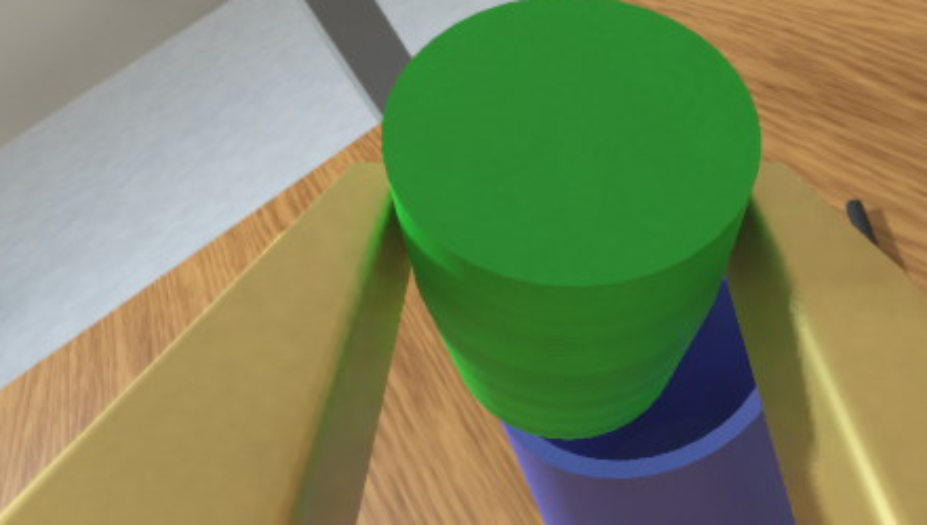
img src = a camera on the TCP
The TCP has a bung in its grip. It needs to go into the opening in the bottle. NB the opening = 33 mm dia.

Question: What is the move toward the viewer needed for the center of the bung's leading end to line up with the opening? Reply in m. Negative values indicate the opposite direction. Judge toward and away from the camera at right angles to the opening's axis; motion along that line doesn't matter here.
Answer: -0.003

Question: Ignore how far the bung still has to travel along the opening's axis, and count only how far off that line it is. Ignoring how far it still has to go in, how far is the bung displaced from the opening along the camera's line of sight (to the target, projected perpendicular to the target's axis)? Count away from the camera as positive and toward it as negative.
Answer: -3 mm

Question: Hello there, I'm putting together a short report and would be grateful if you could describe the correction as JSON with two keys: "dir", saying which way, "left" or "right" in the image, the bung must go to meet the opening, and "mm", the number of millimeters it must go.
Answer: {"dir": "right", "mm": 7}

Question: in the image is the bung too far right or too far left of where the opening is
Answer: too far left

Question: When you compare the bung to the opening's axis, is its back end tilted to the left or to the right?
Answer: Right

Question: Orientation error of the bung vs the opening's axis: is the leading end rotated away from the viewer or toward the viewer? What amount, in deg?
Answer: Away, 17°

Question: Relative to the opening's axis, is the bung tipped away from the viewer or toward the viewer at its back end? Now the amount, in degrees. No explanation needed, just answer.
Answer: Toward, 17°

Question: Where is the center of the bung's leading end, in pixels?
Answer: (565, 327)

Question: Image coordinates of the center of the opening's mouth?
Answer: (634, 341)

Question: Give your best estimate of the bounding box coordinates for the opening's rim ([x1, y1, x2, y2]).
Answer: [506, 247, 769, 460]

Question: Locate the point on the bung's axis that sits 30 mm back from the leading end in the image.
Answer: (569, 163)

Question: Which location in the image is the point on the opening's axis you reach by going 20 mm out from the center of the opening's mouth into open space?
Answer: (596, 220)

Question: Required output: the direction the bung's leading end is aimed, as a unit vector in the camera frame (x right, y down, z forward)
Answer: [0.00, 0.72, 0.69]

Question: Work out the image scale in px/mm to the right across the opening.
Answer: 8.1

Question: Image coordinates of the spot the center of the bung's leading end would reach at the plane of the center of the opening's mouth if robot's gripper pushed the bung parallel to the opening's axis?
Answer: (584, 380)

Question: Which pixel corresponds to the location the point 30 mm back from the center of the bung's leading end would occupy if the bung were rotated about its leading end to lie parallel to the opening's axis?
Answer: (490, 121)
